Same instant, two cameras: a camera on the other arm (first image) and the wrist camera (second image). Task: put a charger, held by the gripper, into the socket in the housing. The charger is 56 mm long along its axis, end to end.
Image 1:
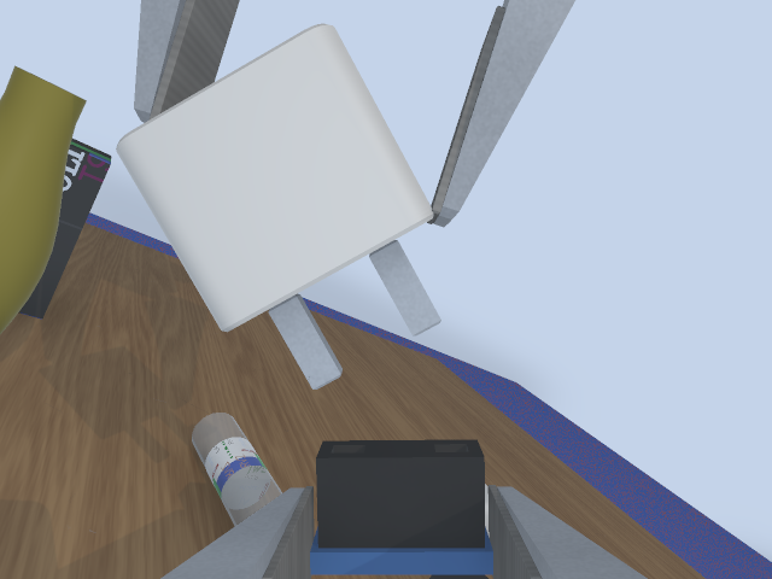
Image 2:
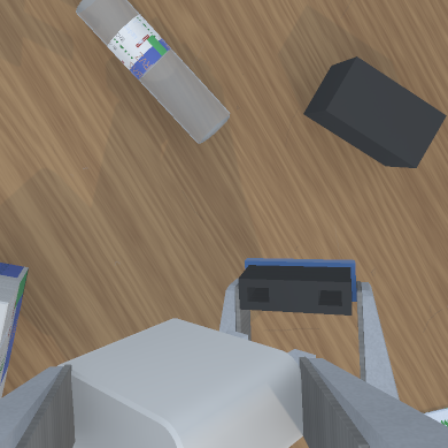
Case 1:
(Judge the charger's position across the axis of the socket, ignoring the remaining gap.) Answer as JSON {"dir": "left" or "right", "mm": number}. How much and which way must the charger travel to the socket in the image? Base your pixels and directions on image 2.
{"dir": "right", "mm": 0.6}
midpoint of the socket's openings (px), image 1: (399, 448)
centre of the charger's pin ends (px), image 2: (271, 347)
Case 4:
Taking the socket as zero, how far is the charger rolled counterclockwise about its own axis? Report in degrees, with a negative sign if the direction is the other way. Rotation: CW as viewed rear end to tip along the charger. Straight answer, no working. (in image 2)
0
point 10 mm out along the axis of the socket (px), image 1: (399, 402)
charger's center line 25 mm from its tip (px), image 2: (211, 381)
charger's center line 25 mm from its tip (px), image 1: (315, 242)
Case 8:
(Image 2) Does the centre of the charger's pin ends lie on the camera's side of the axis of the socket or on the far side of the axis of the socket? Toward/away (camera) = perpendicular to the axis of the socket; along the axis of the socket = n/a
far side
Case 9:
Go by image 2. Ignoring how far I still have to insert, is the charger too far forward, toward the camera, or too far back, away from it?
It's too far back.
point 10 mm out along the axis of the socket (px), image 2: (289, 306)
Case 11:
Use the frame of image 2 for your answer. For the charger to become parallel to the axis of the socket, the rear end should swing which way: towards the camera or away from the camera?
towards
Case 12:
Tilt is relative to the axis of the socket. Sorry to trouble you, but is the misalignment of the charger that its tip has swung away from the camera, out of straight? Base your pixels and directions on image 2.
No
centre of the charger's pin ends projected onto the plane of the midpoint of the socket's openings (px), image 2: (281, 321)
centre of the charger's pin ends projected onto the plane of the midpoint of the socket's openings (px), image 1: (380, 463)
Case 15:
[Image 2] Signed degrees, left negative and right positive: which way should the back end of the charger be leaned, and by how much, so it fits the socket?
+25°
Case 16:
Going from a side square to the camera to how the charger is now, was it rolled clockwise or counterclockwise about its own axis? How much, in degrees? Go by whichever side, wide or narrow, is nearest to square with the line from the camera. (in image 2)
35° clockwise
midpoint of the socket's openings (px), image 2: (293, 296)
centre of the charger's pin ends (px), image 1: (378, 355)
